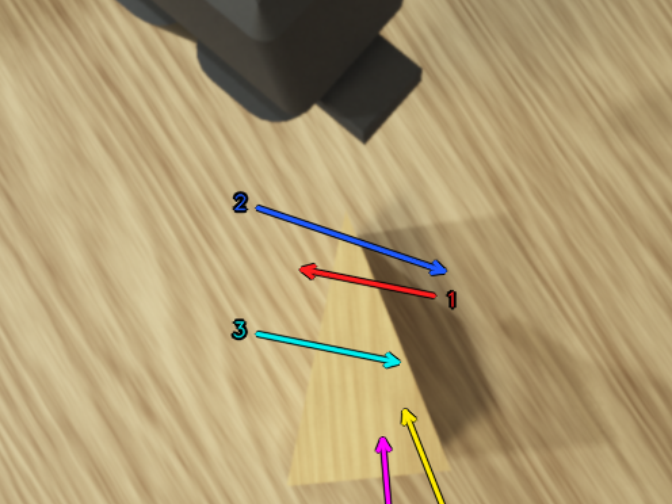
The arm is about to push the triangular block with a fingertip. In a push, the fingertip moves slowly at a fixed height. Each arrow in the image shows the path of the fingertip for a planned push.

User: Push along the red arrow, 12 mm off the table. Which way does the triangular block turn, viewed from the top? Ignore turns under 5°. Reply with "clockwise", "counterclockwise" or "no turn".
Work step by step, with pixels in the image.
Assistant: The push goes from [433, 295] to [302, 269].
In the image, it goes mostly left.
The center of mass is at [364, 383].
The push's line passes above the center of mass.
Pushing left, above the center of mass, turns it counterclockwise.
Answer: counterclockwise
